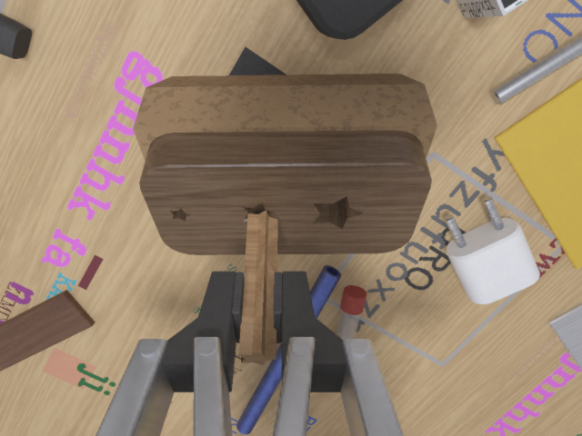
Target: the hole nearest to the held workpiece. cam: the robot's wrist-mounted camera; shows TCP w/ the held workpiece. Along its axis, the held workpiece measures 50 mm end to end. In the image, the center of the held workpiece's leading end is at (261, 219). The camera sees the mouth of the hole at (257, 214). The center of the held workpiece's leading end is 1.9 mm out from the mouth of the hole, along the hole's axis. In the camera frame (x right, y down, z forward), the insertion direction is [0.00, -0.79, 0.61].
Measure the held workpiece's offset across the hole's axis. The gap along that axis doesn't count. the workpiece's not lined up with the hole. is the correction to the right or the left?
to the left

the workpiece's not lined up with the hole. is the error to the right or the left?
to the right

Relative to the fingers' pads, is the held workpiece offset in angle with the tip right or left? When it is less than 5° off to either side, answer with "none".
none

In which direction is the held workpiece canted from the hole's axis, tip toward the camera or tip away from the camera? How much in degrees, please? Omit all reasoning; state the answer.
0°

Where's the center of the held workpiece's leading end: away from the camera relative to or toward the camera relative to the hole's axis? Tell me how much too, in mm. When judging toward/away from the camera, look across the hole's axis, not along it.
0 mm
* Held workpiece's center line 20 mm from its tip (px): (259, 268)
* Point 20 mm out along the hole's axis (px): (255, 262)
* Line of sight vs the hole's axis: 53°
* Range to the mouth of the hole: 15.7 cm
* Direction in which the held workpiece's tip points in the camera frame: [0.00, -0.79, 0.61]
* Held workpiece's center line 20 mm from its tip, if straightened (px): (259, 268)
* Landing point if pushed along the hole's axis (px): (261, 215)
